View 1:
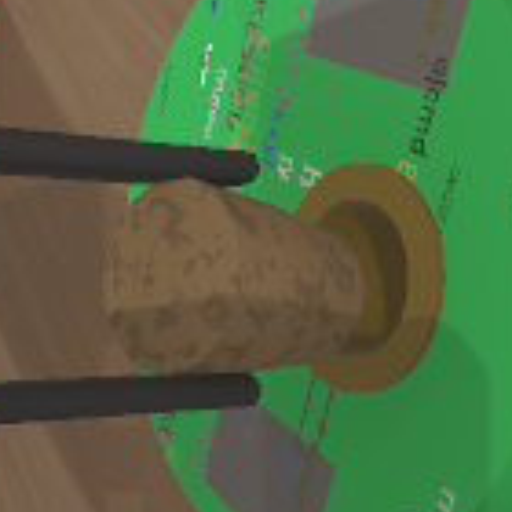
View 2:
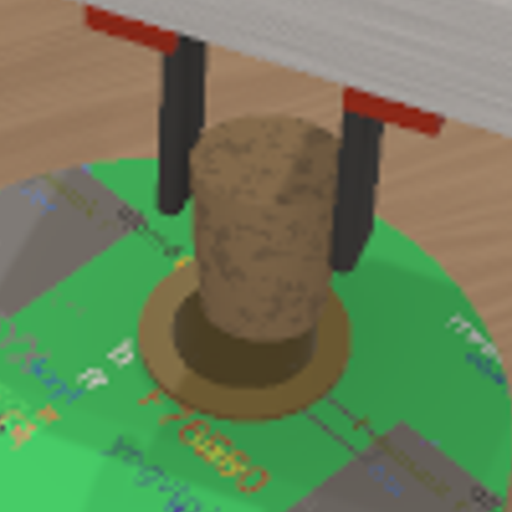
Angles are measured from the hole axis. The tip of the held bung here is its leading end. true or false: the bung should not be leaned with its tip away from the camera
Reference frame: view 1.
true
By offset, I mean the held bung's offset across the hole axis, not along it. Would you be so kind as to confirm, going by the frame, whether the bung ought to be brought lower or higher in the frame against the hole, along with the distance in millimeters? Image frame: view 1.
Higher, 2.6 mm
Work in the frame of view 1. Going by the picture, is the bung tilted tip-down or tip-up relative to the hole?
tip-down
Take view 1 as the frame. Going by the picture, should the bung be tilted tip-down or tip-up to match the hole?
tip-up
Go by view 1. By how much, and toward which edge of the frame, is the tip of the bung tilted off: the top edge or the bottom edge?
5.5° toward the bottom edge
